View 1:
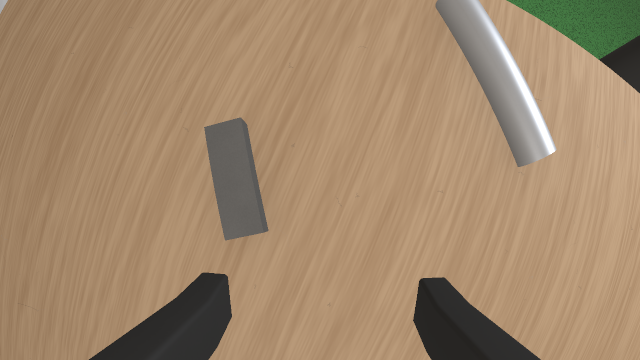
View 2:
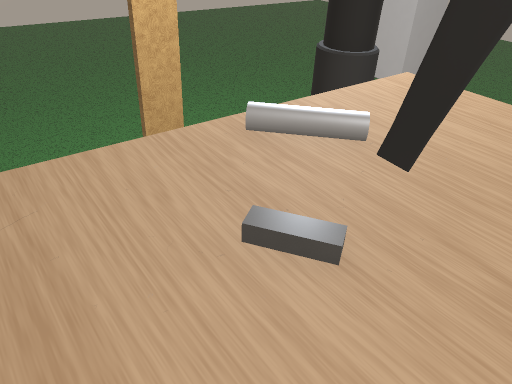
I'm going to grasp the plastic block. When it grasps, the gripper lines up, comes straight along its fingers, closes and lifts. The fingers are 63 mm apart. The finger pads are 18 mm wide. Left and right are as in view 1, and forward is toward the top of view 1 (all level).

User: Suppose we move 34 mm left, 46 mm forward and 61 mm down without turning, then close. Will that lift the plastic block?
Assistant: Yes

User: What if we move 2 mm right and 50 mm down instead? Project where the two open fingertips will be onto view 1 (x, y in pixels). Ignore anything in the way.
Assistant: [262, 271] and [392, 274]

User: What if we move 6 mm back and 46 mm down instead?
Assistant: [257, 286] and [389, 288]
